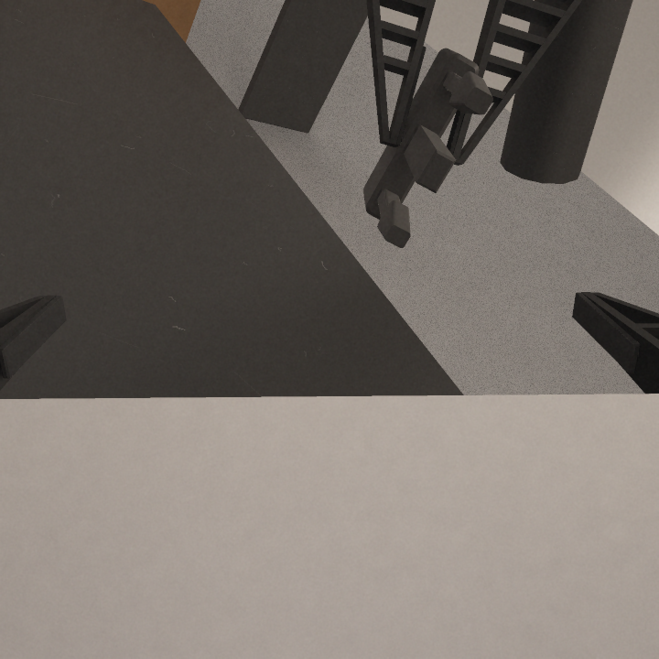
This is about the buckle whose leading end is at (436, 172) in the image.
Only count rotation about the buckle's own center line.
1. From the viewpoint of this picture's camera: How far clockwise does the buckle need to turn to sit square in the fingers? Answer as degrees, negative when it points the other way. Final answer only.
-12
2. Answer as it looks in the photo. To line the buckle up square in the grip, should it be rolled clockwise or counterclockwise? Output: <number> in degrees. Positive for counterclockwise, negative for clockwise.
12
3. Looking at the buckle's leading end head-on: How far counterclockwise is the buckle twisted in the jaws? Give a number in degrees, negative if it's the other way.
-12
